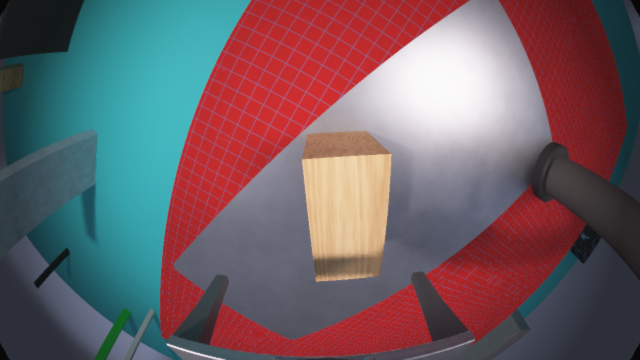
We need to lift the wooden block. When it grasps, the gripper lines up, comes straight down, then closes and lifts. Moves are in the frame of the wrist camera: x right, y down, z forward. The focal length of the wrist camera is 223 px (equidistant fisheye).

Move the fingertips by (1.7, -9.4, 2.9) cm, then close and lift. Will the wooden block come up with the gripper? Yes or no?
No

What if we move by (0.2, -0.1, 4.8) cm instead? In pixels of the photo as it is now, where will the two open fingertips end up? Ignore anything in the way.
(253, 252) and (391, 250)

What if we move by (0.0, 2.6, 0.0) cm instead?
(233, 314) and (406, 311)

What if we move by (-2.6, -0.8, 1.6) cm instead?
(201, 254) and (364, 258)

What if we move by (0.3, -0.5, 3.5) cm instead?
(249, 252) and (398, 249)

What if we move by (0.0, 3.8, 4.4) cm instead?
(253, 297) and (386, 296)

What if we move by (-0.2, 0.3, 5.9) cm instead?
(252, 252) and (382, 251)

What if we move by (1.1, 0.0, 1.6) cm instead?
(252, 270) and (417, 264)
